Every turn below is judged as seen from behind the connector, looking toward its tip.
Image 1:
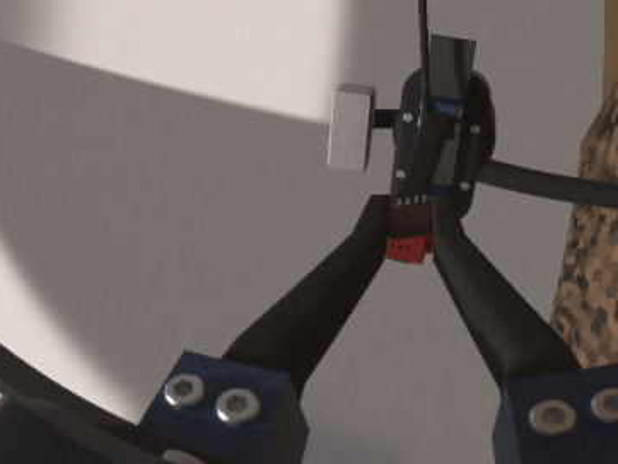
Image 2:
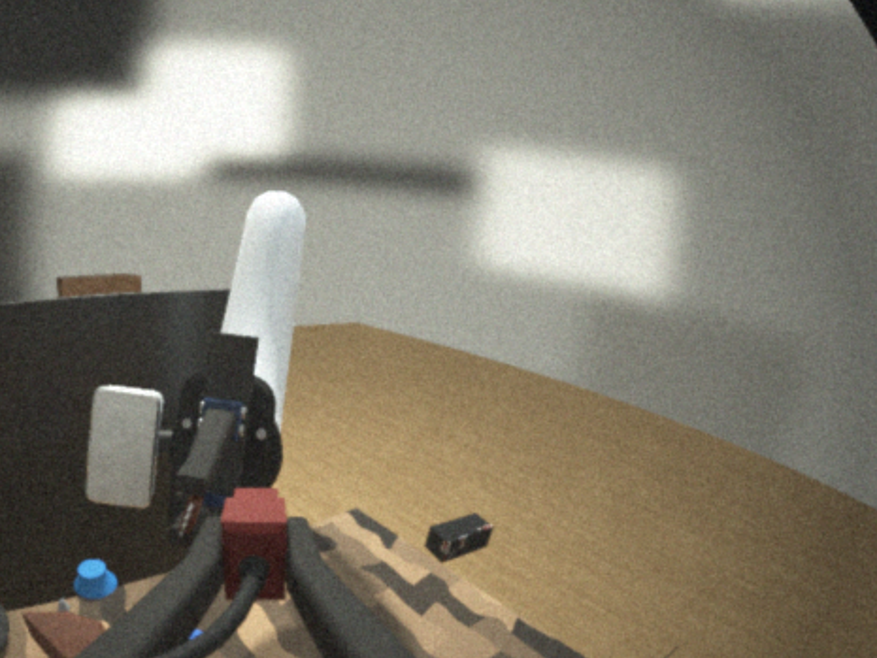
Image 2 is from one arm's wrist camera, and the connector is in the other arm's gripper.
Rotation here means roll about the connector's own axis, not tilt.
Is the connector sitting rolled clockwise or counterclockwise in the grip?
counterclockwise
